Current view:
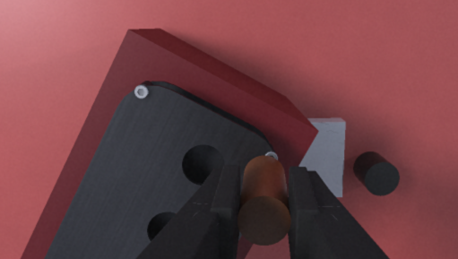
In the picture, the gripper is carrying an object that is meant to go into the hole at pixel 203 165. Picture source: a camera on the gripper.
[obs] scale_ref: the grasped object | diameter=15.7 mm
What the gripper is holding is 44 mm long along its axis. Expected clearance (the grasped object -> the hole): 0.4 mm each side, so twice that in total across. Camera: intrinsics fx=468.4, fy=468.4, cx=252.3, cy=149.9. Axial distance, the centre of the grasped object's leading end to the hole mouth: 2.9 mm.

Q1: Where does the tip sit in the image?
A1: (264, 175)
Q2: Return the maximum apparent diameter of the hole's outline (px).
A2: 43
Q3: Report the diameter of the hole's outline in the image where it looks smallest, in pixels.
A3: 41
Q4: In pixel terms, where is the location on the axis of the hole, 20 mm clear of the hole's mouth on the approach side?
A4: (201, 181)
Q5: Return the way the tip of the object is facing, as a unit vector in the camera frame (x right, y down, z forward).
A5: [0.03, -0.25, 0.97]
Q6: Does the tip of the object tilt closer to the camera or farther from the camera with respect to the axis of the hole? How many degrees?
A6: 1° farther
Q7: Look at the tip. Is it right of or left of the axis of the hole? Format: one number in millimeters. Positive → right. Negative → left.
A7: +23.0
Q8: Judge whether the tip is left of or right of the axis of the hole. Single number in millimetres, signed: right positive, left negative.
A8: +23.0
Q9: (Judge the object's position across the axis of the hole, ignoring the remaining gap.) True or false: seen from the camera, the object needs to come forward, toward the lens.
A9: True
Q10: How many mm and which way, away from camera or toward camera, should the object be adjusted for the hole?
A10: 5.5 mm toward the camera.
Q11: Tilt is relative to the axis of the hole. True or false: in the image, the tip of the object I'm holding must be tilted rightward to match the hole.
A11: False
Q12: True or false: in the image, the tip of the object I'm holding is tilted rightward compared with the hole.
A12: True
